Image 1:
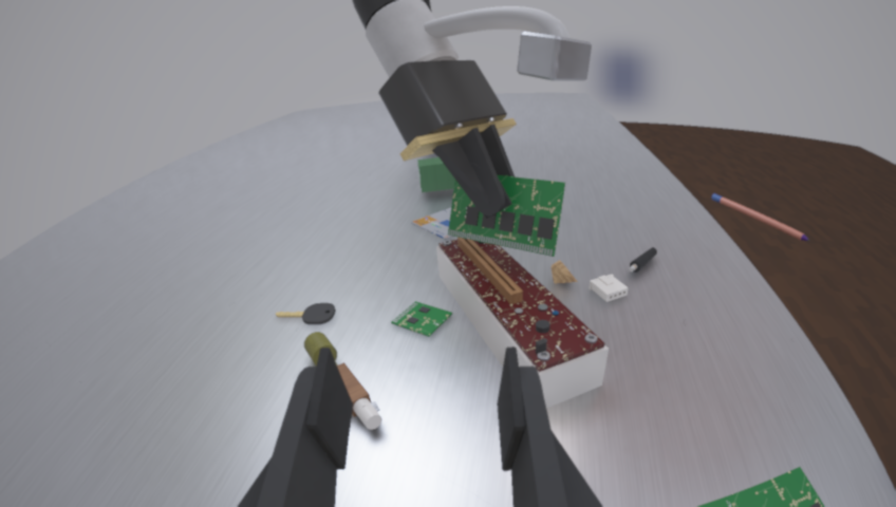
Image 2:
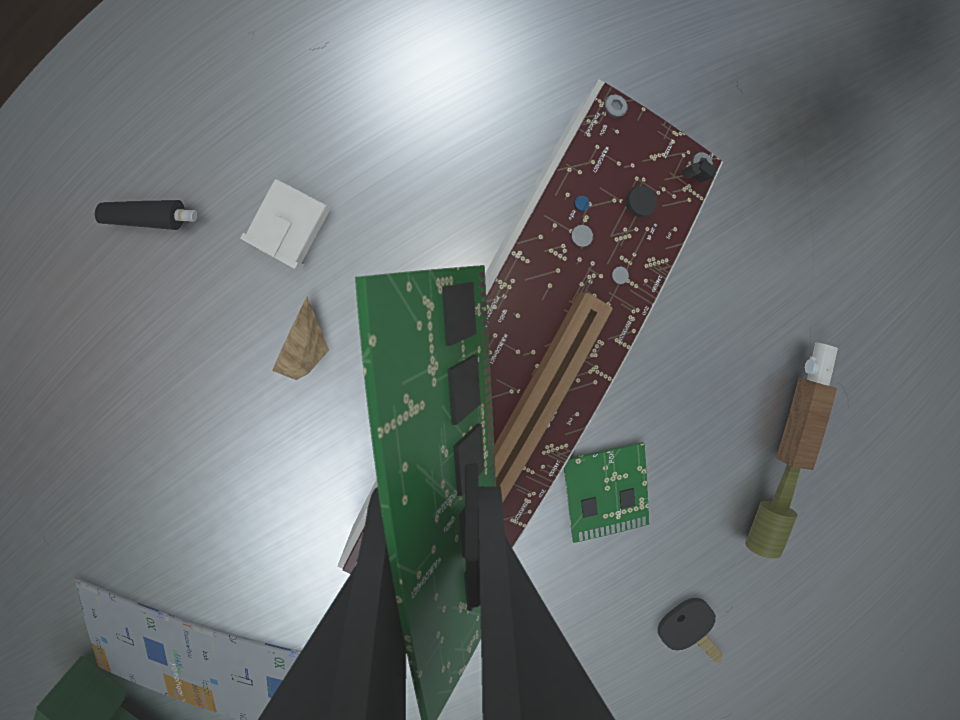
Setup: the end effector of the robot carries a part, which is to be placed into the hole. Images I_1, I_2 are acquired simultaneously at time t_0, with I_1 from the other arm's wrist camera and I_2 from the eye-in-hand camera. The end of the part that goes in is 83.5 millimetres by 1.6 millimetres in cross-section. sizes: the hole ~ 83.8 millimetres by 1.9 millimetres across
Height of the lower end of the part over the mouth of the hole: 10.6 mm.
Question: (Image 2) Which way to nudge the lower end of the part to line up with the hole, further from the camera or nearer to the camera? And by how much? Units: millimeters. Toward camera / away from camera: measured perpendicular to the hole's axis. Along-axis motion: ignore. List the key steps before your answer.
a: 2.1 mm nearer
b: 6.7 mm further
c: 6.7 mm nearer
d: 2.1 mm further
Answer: Image 2: leading end at [491, 453], hole at [511, 458]
Image 1: leading end at [497, 245], hole at [486, 260]
Let g be the gap along the axis, d the offset away from image 2's camera, and s the offset to the right in image 2
s ≈ -4.2 mm
In image 2 it looks -2.6 mm out along the axis: 0.36 g + 0.93 d + 0.04 s = -2.6
In image 1 it looks 10.0 mm out along the axis: 0.88 g + 0.18 d - 0.44 s = 10.0
Solving: g = 10.6 mm, d = -6.7 mm
Answer: b

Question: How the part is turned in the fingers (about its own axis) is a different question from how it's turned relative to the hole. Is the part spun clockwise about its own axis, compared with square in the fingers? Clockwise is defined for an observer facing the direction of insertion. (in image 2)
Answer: No

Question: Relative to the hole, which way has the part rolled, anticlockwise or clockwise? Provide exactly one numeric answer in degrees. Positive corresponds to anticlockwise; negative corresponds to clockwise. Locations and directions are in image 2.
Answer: +31

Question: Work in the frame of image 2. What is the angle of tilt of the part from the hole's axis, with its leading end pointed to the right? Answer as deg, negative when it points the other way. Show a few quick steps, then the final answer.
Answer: Leading end at [491, 453]
30 mm back along its center line: [437, 517]
If it were straight, that would be at [506, 511]
The difference has a component of 69.0 px to the left
At about 5.84 px/mm, that's 69.0 / 5.84 = 11.8 mm
Its back end leans asin(11.8 / 30) = 23° that way, so its leading end points to the right
Answer: +23
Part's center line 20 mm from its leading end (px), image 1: [501, 214]
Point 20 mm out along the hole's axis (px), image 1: [484, 233]
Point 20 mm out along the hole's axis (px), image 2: [522, 490]
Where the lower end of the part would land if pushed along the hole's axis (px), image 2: [487, 439]
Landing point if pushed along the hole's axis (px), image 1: [497, 259]

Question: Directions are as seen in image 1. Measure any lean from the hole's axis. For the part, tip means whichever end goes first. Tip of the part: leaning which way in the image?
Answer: Left

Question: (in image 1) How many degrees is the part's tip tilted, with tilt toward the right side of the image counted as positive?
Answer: -11°
